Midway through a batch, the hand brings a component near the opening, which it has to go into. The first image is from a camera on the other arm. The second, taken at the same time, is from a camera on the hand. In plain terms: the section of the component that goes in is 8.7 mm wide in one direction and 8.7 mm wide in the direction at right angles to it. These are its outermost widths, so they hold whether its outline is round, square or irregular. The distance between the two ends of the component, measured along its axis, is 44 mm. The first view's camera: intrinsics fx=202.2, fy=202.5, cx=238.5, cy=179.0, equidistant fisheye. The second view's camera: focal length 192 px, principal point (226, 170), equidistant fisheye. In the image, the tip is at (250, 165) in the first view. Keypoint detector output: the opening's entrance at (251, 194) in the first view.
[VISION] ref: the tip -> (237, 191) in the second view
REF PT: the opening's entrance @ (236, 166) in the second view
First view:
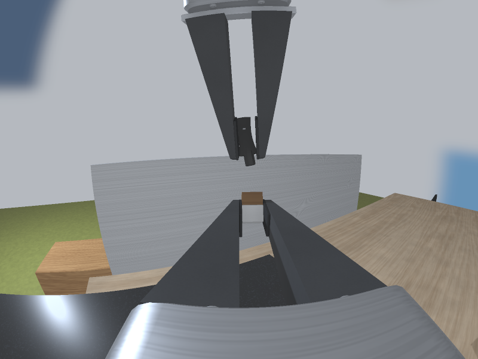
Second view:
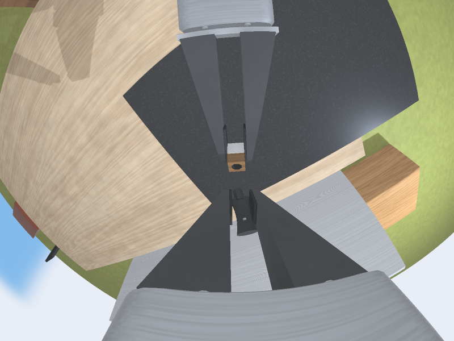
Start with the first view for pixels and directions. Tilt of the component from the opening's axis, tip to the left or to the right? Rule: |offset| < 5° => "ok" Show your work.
Tip at (250, 165)
30 mm back along its center line: (244, 133)
If it were straight, that would be at (249, 135)
The difference has a component of 4.9 px to the left
At about 1.08 px/mm, that's 4.9 / 1.08 = 4.5 mm
Its rear end leans asin(4.5 / 30) = 9° that way, so its tip points to the right
Final answer: Right
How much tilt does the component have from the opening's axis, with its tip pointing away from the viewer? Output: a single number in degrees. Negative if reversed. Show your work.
Tip at (250, 165)
30 mm back along its center line: (244, 133)
If it were straight, that would be at (249, 135)
The difference has a component of 4.0 px toward the viewer
At about 0.54 px/mm, that's 4.0 / 0.54 = 7.4 mm
Its rear end leans asin(7.4 / 30) = 14° that way, so its tip points away from the viewer
Final answer: 14
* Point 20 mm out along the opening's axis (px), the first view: (250, 171)
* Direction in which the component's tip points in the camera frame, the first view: [0.18, 0.98, -0.06]
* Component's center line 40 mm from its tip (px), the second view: (246, 228)
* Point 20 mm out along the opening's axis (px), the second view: (237, 184)
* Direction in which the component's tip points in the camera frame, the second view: [-0.15, -0.67, 0.73]
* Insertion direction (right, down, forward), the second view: [0.00, -0.84, 0.54]
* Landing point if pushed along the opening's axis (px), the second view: (236, 167)
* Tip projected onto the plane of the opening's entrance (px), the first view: (251, 194)
